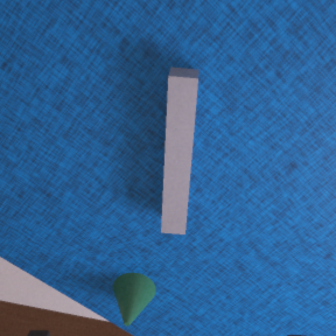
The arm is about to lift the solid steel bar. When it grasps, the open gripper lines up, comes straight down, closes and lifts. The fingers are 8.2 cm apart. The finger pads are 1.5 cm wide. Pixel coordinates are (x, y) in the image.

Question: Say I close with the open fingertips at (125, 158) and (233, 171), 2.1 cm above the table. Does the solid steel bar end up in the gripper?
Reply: Yes
